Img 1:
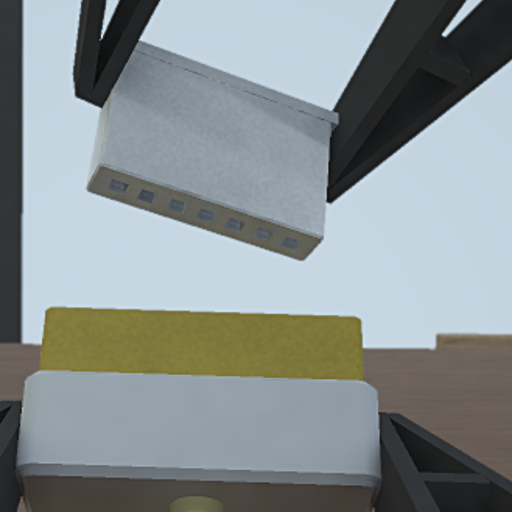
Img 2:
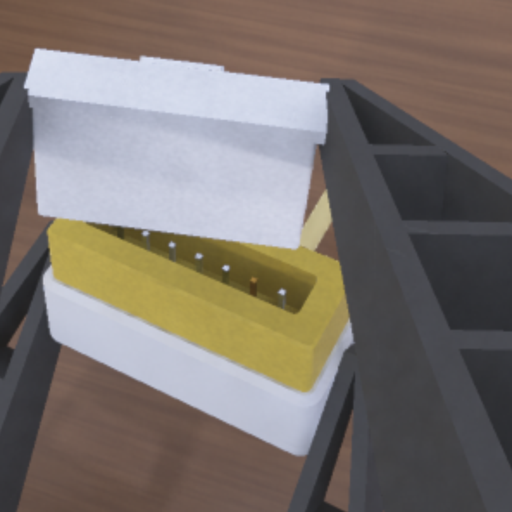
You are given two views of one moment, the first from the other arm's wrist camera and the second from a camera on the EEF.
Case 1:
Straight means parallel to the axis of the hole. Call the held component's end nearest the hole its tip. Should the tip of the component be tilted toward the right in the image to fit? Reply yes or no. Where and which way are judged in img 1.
yes

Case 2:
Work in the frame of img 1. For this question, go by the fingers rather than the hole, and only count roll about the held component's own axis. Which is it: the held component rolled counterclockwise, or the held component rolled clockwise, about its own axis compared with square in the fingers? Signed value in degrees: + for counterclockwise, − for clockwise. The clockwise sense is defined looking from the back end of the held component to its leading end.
-7

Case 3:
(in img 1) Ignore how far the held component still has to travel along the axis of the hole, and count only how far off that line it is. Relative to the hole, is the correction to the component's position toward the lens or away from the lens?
Away from the lens

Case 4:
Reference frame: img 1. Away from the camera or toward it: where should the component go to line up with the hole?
Away from it

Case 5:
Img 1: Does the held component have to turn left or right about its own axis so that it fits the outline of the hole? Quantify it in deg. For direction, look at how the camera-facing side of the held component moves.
21° left

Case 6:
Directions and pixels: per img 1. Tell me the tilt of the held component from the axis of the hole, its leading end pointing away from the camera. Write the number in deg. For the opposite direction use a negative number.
1
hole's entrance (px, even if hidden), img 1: [202, 340]
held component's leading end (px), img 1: [206, 215]
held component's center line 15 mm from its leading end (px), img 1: [216, 129]
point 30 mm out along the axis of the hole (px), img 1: [208, 164]
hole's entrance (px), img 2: [198, 249]
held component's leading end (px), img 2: [170, 211]
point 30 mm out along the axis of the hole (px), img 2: [197, 89]
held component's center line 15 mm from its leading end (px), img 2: [174, 132]
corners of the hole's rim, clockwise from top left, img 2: [109, 188], [319, 276], [297, 315], [83, 222]
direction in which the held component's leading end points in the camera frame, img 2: [-0.04, 0.71, 0.70]
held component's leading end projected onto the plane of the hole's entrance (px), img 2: [172, 287]
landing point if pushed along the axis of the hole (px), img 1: [203, 310]

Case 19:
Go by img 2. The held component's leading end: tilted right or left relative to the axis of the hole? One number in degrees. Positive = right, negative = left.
-3

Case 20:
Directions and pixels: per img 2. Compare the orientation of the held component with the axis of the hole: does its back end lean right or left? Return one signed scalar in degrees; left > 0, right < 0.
-3

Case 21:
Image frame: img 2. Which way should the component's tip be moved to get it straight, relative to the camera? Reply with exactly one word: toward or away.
toward

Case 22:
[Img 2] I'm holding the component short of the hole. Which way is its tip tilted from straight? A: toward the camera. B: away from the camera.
B
